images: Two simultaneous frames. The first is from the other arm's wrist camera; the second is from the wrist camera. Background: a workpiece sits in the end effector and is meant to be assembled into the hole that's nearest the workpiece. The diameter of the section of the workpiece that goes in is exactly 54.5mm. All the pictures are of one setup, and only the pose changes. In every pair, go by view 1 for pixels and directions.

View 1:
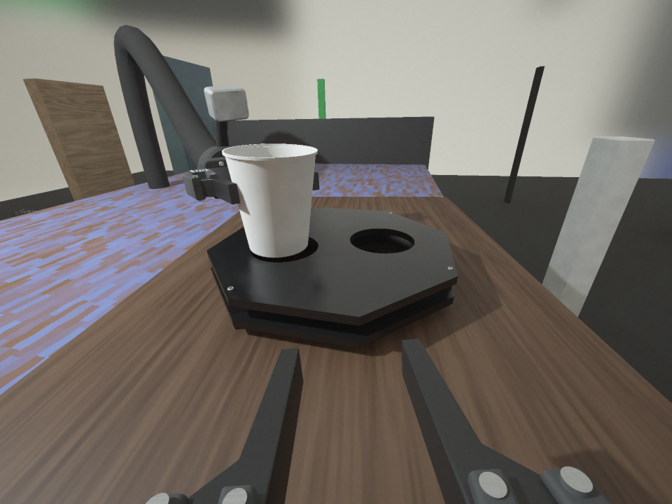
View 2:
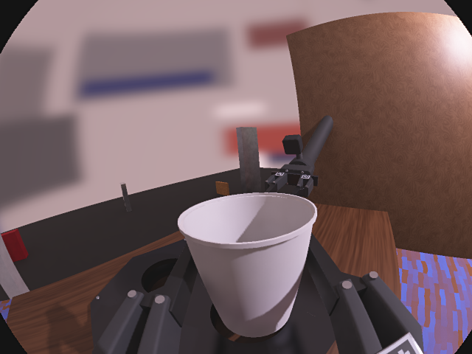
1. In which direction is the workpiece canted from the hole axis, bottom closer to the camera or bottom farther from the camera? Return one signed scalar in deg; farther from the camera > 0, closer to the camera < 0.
2.9

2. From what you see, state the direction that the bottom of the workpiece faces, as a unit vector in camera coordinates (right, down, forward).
[-0.02, 0.88, 0.47]

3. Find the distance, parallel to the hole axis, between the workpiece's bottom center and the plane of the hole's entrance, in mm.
3.9 mm

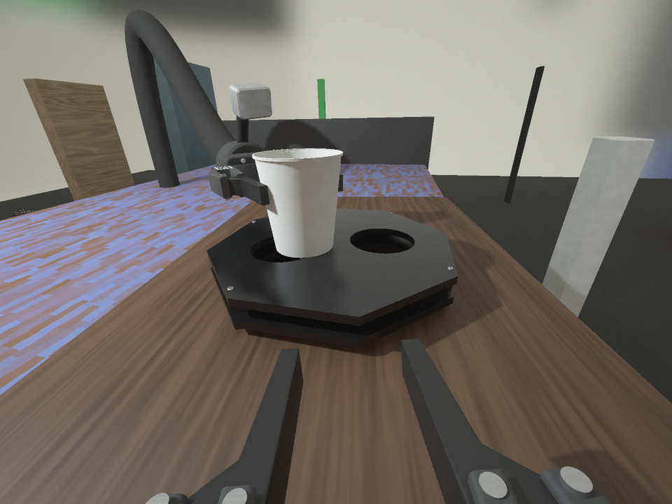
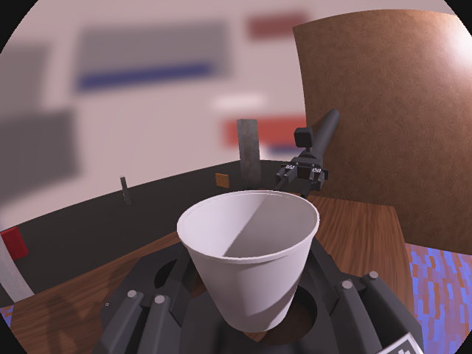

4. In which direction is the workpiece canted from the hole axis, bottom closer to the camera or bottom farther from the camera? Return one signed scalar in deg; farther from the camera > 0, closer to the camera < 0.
0.0

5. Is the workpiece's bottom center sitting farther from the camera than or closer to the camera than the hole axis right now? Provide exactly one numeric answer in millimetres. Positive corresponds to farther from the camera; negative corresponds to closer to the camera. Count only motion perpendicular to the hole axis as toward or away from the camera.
0.1

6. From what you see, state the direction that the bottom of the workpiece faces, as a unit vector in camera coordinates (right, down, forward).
[0.02, 0.90, 0.43]

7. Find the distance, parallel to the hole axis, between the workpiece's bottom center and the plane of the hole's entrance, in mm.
0.1 mm

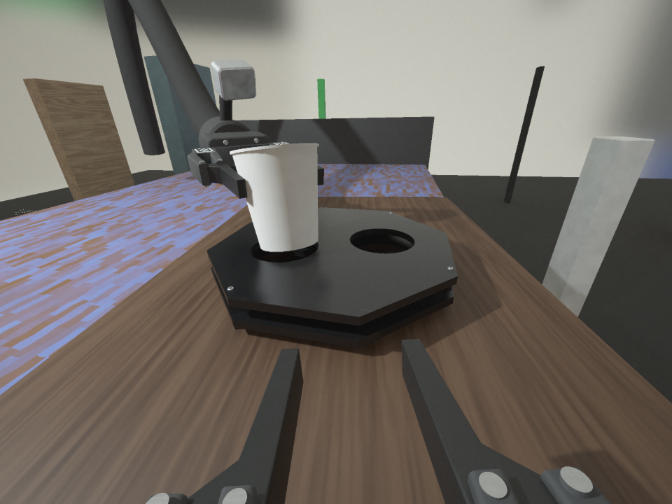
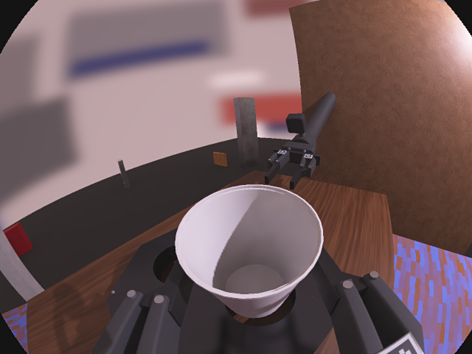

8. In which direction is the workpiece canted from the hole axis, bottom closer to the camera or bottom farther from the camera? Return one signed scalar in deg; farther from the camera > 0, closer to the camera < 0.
-8.5

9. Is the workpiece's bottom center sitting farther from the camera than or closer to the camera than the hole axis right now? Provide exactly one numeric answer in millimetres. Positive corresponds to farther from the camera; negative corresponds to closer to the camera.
-1.1

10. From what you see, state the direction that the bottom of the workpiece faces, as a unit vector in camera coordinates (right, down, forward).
[0.10, 0.95, 0.30]

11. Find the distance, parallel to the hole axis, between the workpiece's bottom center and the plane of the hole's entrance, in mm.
4.4 mm
